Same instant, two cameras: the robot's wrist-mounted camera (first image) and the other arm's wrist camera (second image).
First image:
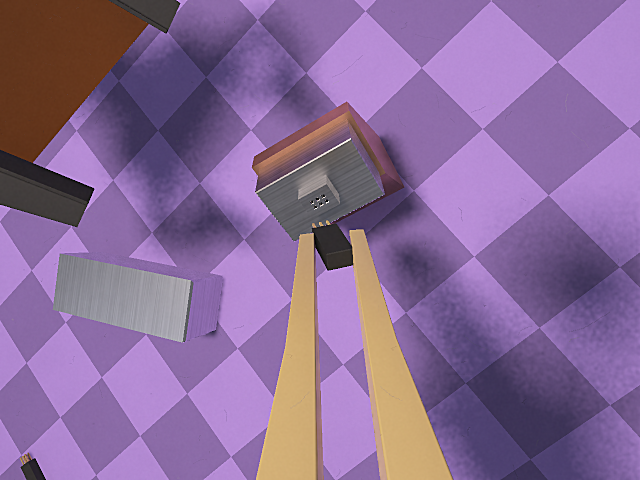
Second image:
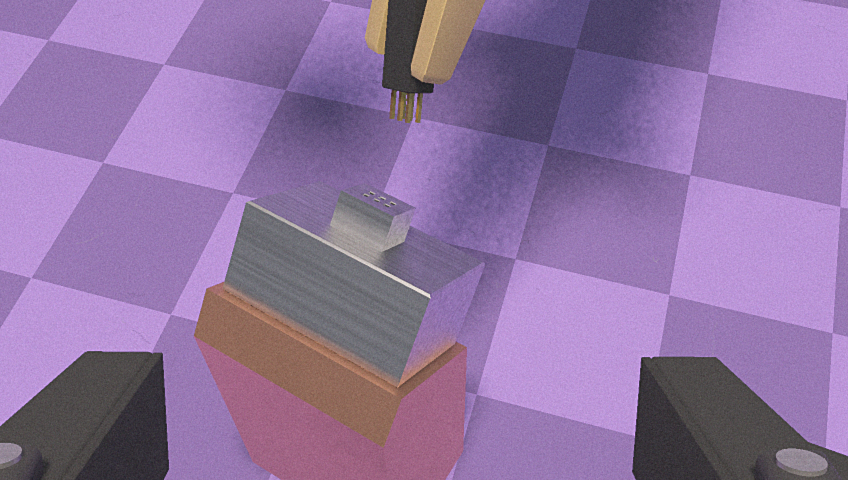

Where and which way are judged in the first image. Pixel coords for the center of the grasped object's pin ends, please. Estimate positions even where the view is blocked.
[320, 226]
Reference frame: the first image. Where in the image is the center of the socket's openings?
[319, 201]
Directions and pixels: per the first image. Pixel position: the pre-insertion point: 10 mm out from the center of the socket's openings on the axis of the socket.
[319, 215]
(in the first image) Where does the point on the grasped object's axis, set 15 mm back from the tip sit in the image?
[331, 245]
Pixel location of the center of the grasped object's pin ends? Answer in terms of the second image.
[404, 120]
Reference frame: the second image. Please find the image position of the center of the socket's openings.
[378, 199]
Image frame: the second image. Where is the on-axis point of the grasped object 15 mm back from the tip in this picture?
[411, 42]
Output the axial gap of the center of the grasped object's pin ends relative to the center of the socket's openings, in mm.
17.2
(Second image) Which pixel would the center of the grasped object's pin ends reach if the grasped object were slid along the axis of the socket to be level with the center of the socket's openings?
[378, 199]
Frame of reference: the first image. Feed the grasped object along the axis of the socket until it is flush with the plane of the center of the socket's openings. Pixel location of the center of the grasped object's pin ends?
[319, 201]
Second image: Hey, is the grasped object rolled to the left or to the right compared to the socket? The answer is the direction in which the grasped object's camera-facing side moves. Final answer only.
Left
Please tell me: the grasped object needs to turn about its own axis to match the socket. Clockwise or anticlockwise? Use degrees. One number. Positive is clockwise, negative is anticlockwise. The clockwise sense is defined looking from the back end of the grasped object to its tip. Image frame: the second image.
-27
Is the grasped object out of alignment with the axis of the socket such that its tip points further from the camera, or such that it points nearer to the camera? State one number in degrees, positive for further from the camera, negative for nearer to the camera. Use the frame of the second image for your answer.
-6
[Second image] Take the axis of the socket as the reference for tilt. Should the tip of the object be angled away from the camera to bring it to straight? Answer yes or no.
yes
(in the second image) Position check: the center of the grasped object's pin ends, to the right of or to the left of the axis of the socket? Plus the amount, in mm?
0.0 mm
